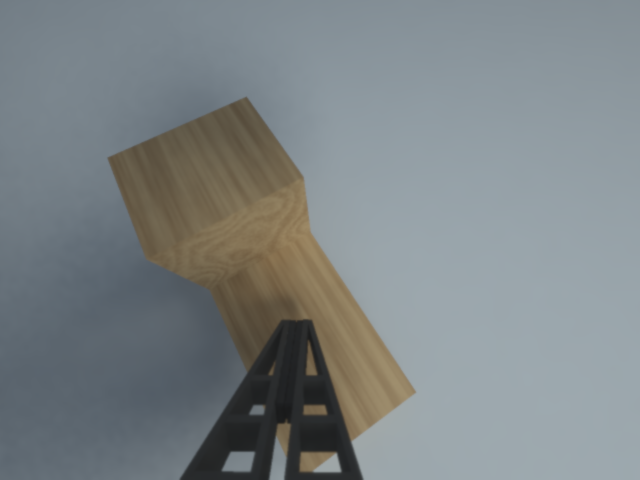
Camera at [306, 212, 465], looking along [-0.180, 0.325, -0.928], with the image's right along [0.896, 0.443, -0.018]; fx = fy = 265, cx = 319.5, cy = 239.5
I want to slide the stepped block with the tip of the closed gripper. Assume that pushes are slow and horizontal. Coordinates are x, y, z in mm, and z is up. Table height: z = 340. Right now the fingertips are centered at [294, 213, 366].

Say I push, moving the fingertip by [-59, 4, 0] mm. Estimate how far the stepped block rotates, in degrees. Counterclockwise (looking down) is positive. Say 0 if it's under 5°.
-25

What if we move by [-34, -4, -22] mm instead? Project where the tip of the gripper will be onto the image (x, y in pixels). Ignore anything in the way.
[231, 303]
